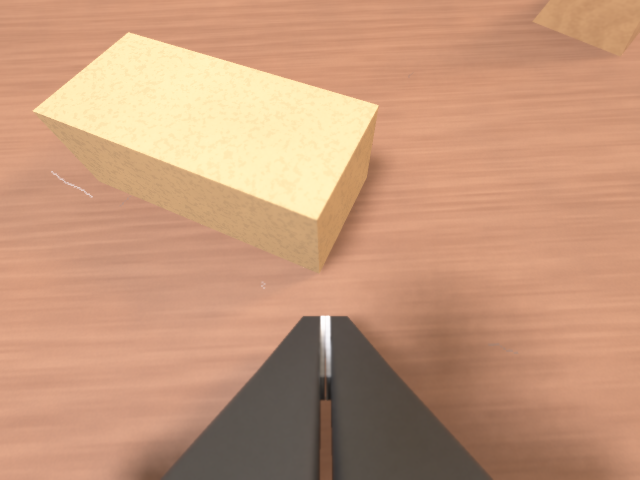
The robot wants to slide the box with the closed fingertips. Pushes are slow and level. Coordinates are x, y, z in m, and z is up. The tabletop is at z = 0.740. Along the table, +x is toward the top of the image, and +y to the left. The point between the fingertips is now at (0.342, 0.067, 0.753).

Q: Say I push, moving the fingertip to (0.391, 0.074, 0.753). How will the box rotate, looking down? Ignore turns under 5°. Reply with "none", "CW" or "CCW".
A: CCW

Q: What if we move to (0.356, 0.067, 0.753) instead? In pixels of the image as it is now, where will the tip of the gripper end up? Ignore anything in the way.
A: (324, 285)

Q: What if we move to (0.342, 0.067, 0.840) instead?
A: (323, 65)

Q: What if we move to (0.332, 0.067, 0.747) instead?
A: (325, 363)
